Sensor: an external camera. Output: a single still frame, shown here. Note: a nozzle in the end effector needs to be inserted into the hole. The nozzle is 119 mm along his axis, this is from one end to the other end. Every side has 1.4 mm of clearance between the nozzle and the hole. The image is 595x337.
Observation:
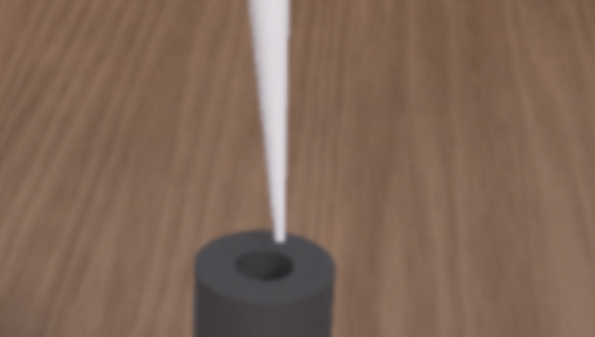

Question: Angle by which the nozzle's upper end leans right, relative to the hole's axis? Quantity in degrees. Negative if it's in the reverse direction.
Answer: -5

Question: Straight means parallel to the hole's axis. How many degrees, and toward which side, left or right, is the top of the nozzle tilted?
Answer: 5 degrees, left

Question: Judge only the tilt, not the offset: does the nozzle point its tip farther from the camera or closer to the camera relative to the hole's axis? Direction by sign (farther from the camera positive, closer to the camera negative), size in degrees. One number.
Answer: -6

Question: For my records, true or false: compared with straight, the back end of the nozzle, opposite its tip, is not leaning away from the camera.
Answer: False

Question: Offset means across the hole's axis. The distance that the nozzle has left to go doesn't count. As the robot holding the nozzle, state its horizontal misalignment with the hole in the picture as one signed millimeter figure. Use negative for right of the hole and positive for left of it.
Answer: -2.2 mm

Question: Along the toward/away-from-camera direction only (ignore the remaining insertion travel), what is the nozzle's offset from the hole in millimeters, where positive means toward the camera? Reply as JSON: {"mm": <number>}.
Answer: {"mm": -3.2}

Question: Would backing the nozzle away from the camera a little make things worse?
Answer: Yes

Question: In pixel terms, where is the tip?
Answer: (279, 239)

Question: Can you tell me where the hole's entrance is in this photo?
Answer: (264, 265)

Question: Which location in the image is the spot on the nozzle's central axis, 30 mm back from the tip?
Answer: (271, 64)

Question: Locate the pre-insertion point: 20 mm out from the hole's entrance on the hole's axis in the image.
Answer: (269, 155)

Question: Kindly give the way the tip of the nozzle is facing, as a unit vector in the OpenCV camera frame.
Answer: [0.07, 0.94, 0.33]

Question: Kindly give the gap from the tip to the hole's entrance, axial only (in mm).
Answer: 3.0 mm

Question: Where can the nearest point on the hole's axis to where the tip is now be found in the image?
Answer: (265, 249)

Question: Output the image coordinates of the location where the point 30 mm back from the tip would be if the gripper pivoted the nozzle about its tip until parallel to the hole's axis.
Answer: (286, 72)

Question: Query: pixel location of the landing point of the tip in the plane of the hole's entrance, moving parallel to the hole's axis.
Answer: (278, 255)

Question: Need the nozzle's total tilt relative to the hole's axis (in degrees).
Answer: 8 deg
